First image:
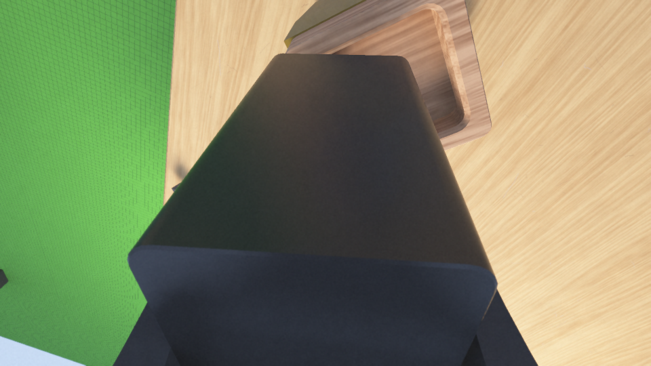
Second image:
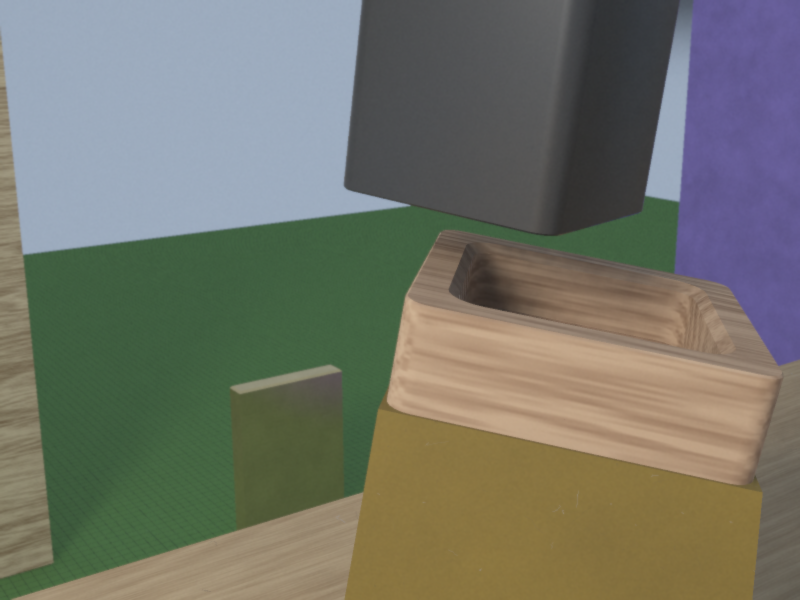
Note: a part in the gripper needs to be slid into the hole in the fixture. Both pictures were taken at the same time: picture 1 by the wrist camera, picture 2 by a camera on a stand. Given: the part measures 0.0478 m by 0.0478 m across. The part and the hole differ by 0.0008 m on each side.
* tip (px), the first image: (338, 119)
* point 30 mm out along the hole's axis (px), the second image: (621, 145)
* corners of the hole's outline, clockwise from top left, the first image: (310, 65), (437, 4), (468, 123), (359, 165)
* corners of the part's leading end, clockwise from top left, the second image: (334, 187), (456, 170), (648, 211), (550, 239)
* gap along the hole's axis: 13.8 mm
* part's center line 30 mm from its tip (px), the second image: (517, 51)
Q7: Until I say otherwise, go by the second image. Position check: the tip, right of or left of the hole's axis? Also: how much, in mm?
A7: left, 21.9 mm
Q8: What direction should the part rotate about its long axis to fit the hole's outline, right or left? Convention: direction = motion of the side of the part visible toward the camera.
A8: right
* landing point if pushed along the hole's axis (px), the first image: (338, 105)
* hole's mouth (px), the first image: (392, 95)
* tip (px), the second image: (496, 199)
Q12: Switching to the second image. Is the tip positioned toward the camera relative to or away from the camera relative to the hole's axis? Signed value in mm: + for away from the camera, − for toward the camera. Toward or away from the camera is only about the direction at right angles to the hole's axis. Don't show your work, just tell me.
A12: +4.7
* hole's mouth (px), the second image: (587, 291)
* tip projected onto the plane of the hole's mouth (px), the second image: (483, 264)
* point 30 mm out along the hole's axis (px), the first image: (405, 128)
